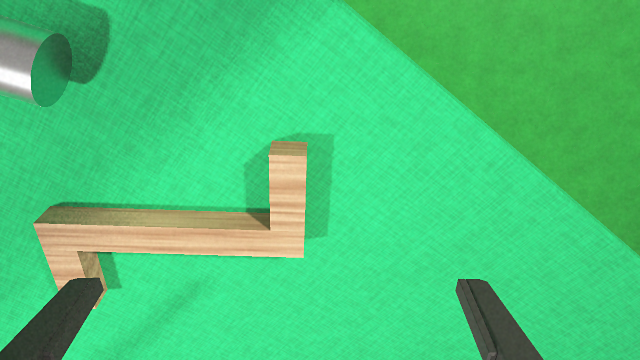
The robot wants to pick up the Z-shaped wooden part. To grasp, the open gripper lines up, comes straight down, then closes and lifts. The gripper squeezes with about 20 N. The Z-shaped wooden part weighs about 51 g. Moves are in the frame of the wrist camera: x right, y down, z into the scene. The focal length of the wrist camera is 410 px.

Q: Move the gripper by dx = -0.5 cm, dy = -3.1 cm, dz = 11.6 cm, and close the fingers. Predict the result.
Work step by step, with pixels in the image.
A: Open fingertips: (202, 176) and (380, 177)
Their height above the table: 0.4 cm
Way in: clear.
The fingers overlap it by 1.3 cm from their tips.
Width at the pads: 1.9 cm
Once gripped, the pads press on it head-on.
Weight: about 51 g
Center of mass: (176, 231), 7.7 cm horizontally from the middle of where it's gripped
The pads can hold that.
Answer: It's held firmly, and lifts cleanly.

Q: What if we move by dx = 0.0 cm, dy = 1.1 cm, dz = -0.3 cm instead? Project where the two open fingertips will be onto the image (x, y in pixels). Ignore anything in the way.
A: (96, 323) and (459, 324)

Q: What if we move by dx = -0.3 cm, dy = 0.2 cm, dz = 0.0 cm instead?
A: (90, 288) and (444, 289)

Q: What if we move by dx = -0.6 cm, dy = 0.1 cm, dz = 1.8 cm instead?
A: (112, 273) and (418, 274)

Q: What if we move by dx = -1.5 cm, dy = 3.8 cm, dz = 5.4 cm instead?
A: (134, 341) and (376, 342)

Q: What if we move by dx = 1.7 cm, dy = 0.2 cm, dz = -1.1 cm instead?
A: (146, 300) and (537, 301)

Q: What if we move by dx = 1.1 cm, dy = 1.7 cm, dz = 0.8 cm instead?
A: (151, 332) and (481, 332)

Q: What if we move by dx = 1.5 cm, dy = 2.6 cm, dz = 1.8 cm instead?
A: (178, 347) and (483, 348)
